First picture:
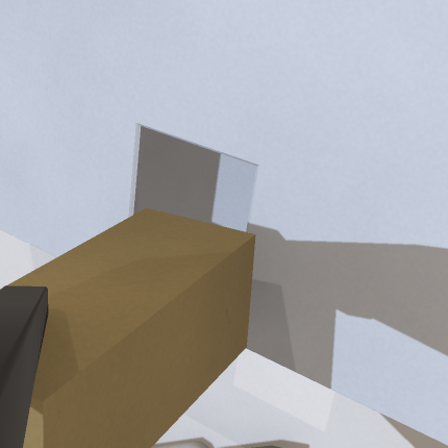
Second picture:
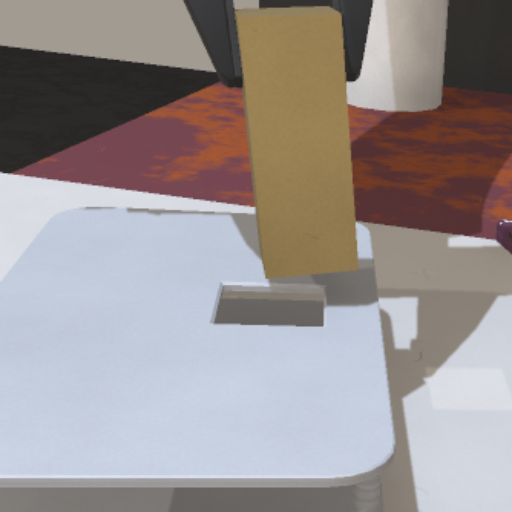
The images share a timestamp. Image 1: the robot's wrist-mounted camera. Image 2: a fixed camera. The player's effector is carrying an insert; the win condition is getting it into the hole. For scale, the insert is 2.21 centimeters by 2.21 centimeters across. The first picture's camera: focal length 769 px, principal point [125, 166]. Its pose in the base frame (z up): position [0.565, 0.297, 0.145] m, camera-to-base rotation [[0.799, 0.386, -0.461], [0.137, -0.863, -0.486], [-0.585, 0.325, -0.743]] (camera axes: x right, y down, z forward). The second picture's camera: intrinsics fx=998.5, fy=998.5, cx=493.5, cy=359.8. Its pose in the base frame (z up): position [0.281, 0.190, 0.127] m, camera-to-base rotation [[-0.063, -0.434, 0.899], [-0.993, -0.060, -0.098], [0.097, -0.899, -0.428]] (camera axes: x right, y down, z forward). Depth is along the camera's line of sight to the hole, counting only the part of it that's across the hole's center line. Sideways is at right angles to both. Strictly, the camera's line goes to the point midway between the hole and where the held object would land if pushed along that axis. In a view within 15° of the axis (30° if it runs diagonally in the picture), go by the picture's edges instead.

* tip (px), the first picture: [195, 276]
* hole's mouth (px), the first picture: [187, 205]
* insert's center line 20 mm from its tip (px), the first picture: [138, 320]
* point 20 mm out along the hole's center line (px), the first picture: [126, 247]
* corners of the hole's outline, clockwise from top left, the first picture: [138, 126], [254, 167], [236, 284], [129, 237]
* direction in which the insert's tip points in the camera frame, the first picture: [0.54, -0.25, 0.81]
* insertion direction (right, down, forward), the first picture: [0.59, -0.32, 0.74]
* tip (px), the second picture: [307, 260]
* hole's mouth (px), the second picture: [271, 303]
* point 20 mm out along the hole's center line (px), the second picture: [271, 224]
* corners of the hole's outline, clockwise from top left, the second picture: [223, 282], [324, 285], [323, 325], [213, 322]
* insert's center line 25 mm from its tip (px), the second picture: [298, 160]
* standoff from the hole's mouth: 8.4 mm
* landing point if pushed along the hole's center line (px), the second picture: [307, 291]
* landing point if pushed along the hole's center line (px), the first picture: [218, 257]

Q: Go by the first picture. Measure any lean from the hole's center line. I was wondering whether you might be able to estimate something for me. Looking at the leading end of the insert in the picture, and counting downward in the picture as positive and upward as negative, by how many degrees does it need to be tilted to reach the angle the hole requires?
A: -1.6°

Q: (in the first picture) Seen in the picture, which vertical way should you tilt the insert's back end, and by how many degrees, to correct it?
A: Down, 1.6°

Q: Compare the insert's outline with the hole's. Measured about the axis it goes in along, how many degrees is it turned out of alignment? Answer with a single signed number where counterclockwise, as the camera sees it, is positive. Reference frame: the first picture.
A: +7.1 degrees

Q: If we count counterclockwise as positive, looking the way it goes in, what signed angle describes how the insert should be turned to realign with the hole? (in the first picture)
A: -7.1°

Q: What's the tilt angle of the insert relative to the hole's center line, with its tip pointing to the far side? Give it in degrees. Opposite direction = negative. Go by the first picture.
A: +6.1

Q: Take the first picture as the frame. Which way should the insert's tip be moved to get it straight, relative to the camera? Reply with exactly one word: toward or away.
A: toward

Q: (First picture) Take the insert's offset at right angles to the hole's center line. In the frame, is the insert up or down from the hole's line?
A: It's down from the line in the frame.

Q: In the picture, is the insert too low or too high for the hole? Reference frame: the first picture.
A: It's too low in the picture.
